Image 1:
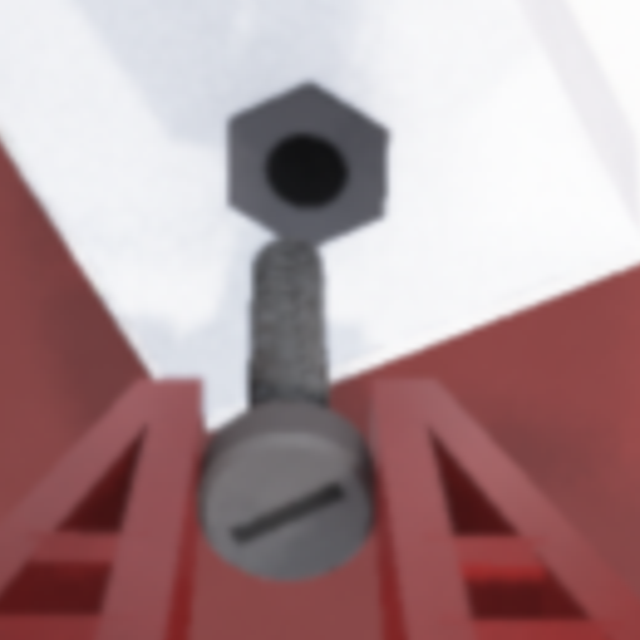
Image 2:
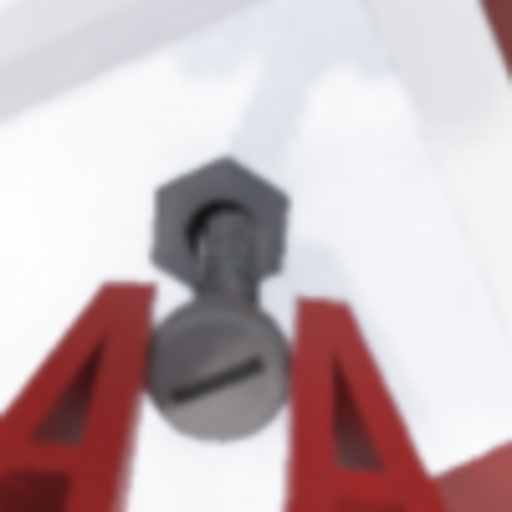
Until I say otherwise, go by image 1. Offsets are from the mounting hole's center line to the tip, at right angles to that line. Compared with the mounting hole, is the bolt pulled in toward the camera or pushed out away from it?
Pushed out
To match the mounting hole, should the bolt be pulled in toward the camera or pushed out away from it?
Pulled in
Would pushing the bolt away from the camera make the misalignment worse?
Yes
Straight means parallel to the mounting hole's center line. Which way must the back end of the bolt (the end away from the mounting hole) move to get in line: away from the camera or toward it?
Away from the camera
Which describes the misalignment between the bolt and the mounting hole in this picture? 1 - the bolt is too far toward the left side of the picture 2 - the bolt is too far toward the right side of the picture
2
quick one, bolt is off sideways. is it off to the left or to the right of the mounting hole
to the right
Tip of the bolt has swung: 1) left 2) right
1
